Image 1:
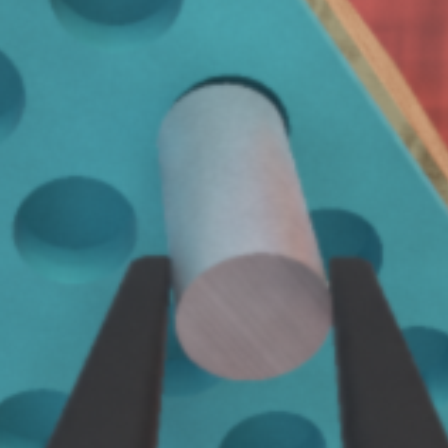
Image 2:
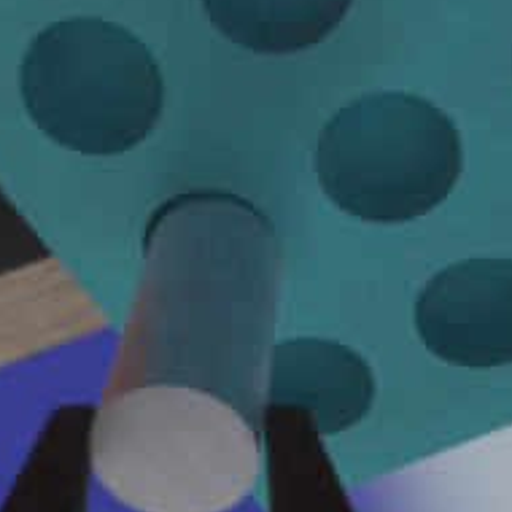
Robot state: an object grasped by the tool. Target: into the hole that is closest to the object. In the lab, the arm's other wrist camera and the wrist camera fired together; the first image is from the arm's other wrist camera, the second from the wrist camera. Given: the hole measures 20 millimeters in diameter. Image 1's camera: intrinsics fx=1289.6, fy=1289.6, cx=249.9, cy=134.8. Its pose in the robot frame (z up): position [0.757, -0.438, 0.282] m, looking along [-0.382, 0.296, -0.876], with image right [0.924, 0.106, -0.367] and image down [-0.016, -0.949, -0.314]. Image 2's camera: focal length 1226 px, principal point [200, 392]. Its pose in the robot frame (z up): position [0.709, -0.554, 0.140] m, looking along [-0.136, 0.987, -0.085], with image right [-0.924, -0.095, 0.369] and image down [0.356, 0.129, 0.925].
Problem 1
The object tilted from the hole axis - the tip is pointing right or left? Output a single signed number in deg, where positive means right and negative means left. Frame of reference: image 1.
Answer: 1

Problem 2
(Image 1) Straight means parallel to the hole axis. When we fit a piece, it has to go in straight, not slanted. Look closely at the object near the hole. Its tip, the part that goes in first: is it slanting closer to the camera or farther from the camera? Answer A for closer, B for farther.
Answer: A
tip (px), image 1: [221, 141]
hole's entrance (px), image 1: [227, 133]
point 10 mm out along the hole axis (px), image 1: [233, 162]
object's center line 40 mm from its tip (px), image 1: [250, 294]
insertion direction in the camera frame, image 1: [-0.12, -0.44, 0.89]
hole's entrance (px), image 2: [209, 249]
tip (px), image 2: [215, 261]
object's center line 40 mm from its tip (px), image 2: [179, 428]
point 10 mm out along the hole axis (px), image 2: [201, 287]
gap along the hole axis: 2.8 mm
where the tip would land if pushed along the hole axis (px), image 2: [217, 250]
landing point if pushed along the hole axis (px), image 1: [219, 133]
